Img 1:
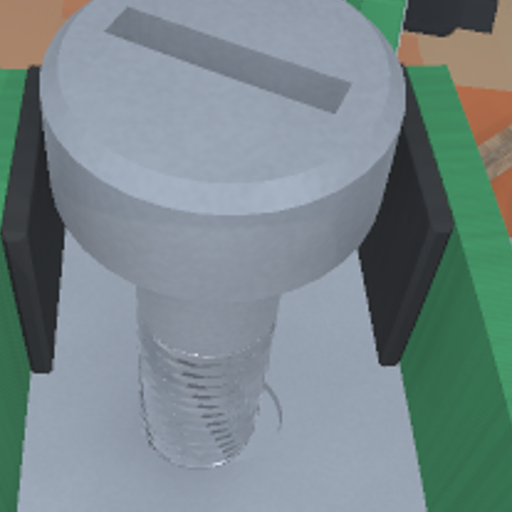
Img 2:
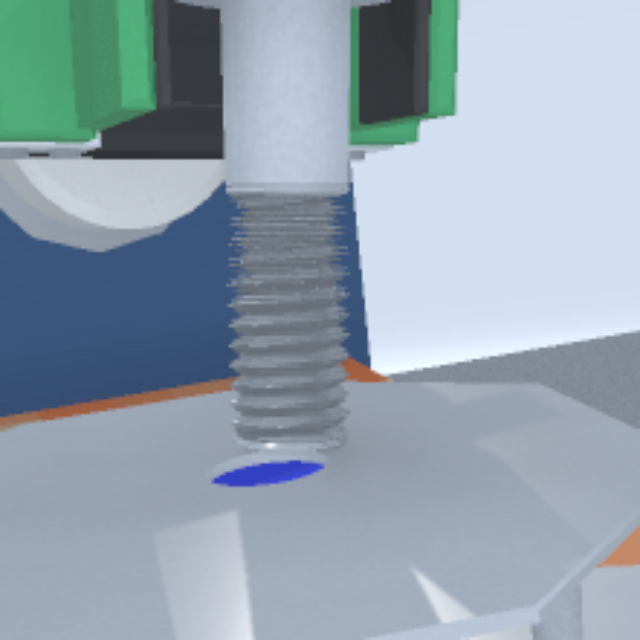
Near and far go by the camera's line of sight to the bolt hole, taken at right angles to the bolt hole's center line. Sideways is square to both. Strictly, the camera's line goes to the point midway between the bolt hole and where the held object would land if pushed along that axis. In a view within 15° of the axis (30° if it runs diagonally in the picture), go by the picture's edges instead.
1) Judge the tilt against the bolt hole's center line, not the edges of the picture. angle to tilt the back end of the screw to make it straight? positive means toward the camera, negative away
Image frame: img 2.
+4°
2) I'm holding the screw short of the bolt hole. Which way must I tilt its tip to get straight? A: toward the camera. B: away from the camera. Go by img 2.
B
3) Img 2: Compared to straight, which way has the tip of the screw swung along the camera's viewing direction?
Toward the camera
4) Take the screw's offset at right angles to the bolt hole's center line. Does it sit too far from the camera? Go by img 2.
Yes.
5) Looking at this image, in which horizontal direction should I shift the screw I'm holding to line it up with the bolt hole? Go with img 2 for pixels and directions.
To the left.
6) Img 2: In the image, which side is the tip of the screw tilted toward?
Left
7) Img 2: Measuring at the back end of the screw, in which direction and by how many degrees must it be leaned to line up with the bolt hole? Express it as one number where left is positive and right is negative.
+7°
